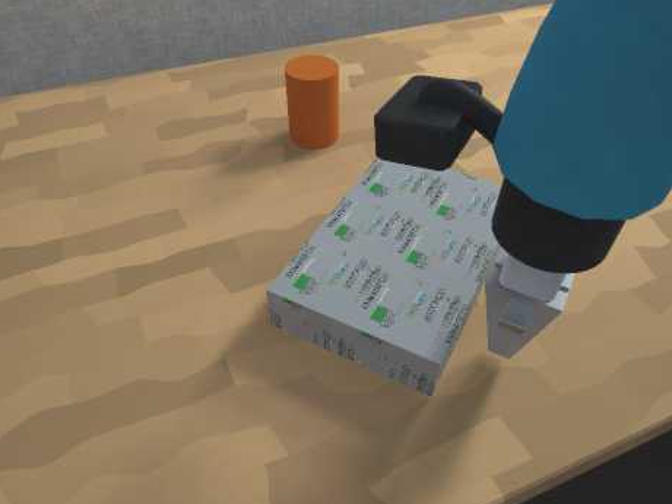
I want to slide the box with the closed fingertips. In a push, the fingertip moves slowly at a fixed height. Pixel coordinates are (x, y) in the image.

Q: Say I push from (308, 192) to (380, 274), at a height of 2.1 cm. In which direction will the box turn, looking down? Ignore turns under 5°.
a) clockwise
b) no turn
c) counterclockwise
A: c
